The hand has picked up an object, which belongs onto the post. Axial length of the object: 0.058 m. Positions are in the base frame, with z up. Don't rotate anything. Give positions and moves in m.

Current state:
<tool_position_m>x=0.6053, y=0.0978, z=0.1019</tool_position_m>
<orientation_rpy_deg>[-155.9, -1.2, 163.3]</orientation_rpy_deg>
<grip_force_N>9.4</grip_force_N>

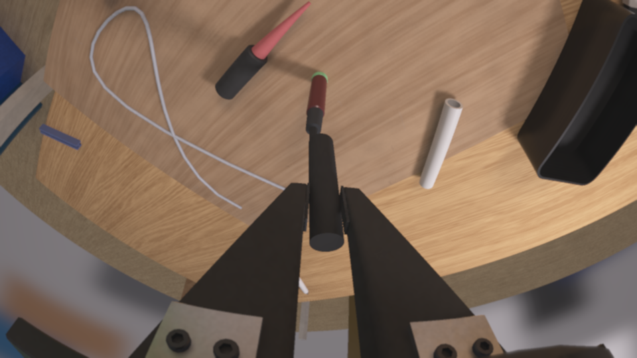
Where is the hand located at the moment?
x=0.6053, y=0.0978, z=0.1019
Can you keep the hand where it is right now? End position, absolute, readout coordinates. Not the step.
x=0.6053, y=0.0978, z=0.1019
